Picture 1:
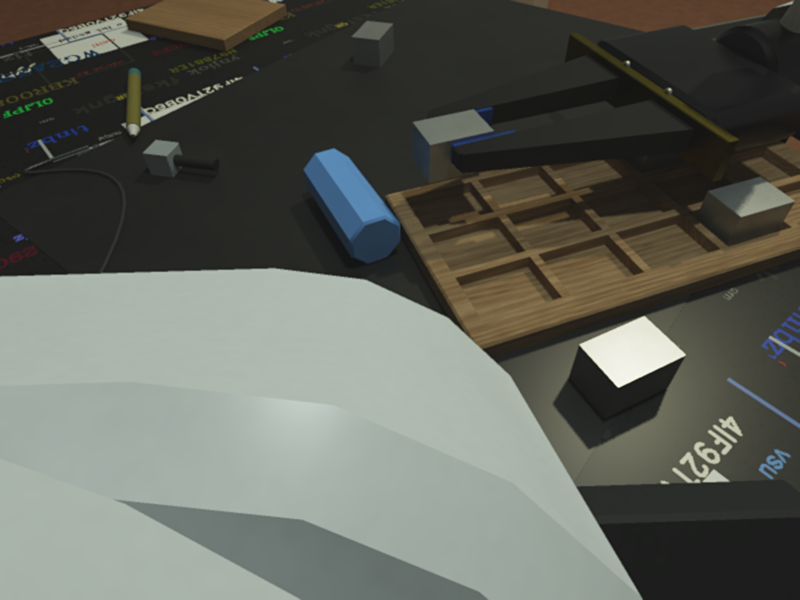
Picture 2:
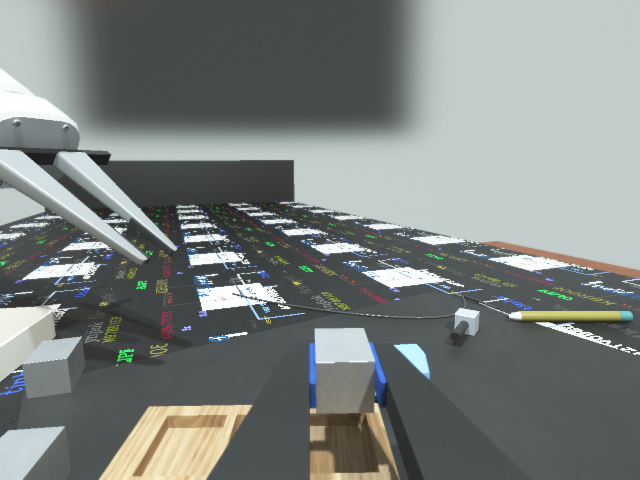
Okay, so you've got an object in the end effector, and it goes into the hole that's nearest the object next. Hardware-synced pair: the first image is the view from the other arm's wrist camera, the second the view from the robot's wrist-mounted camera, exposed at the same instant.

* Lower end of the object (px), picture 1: (450, 164)
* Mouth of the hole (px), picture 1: (448, 204)
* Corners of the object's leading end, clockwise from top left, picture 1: (412, 160), (470, 147), (489, 169), (429, 183)
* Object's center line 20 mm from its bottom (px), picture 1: (452, 128)
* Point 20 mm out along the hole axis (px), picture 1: (450, 172)
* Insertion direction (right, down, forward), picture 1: [0.03, 0.69, 0.73]
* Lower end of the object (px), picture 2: (342, 390)
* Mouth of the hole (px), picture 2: (338, 439)
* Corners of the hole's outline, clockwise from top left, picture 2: (305, 413), (365, 412), (379, 472), (304, 473)
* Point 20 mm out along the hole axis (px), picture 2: (338, 397)
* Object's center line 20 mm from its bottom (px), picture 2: (342, 346)
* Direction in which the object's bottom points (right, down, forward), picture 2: [0.01, 0.98, 0.18]
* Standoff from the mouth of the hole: 23.8 mm
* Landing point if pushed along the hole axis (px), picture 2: (342, 441)
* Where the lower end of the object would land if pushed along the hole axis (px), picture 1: (449, 202)
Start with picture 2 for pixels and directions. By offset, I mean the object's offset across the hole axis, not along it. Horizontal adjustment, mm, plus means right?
-1.5 mm
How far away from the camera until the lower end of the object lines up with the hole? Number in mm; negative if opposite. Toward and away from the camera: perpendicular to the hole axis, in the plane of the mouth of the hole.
0.7
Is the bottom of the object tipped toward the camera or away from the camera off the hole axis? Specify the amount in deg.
0°
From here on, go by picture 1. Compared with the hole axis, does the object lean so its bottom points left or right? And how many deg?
0°
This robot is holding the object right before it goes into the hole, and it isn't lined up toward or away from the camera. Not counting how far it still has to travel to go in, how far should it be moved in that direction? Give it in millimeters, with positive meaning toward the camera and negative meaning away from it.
+1.6 mm
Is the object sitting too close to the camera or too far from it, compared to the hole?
Too far
